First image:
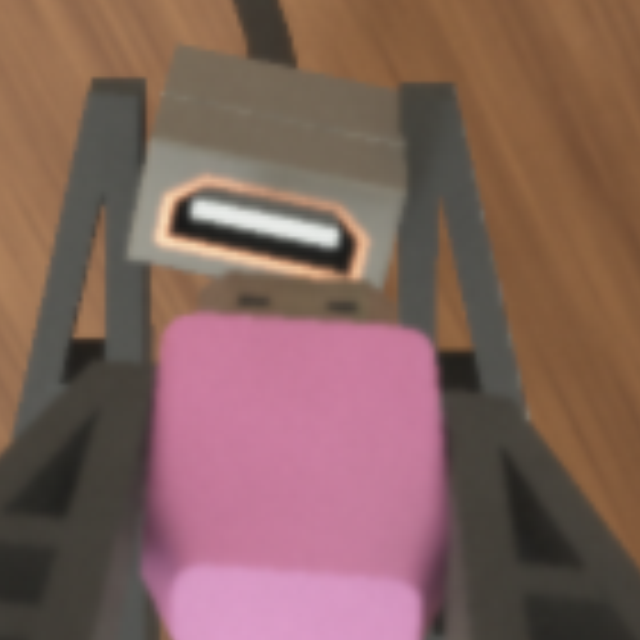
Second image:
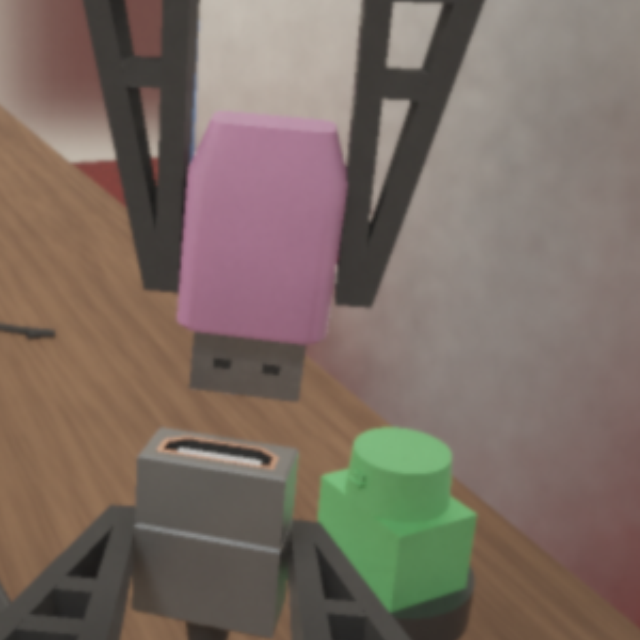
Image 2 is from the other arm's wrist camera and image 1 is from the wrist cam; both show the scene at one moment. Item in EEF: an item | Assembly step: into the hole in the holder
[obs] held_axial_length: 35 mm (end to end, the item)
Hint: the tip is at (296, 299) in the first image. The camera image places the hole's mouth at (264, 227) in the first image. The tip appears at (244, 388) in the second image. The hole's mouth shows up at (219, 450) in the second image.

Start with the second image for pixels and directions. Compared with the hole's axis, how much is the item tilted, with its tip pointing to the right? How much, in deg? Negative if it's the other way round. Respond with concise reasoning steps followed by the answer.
Tip at (244, 388)
30 mm back along its center line: (269, 162)
If it were straight, that would be at (260, 156)
The difference has a component of 8.4 px to the right
At about 8.45 px/mm, that's 8.4 / 8.45 = 1.0 mm
Its back end leans asin(1.0 / 30) = 2° that way, so its tip points to the left
Answer: -2

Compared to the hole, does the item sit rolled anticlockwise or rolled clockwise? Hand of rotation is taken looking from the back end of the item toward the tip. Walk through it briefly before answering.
Across its tip, its midline runs from (191, 381) to (299, 395)
Matched to the hole, that would run from (192, 378) to (298, 399)
So it's rolled about 8° anticlockwise
Answer: anticlockwise

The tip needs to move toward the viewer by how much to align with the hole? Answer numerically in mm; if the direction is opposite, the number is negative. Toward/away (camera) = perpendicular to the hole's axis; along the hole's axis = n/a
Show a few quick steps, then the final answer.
The second image: tip at (244, 388), hole at (219, 450)
The first image: tip at (296, 299), hole at (264, 227)
Let g be the gap along the axis, d the offset away from the second image's camera, and s the offset to the right in the second image
s ≈ 2.8 mm
In the second image it looks 8.2 mm out along the axis: 0.91 g + 0.41 d = 8.2
In the first image it looks 4.8 mm out along the axis: 0.39 g - 0.92 d - 0.1 s = 4.8
Solving: g = 9.7 mm, d = -1.4 mm
Answer: -1.4

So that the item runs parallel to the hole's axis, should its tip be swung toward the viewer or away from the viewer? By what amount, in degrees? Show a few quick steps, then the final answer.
If it were straight, the item would be seen about 69° from end-on
It's seen about 63° from end-on
Its back end leans 69 - 63 = 6° toward the viewer, so its tip points away from the viewer
Answer: toward, 6°
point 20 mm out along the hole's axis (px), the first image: (250, 341)
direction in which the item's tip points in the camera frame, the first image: [0.08, -0.39, 0.92]
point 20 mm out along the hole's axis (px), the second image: (228, 307)
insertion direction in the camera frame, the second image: [-0.04, 0.96, 0.29]
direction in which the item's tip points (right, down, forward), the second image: [-0.05, 0.91, 0.41]
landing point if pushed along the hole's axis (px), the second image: (239, 457)
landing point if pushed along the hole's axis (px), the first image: (300, 246)

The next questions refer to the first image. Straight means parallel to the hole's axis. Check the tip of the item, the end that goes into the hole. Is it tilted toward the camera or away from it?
Toward the camera
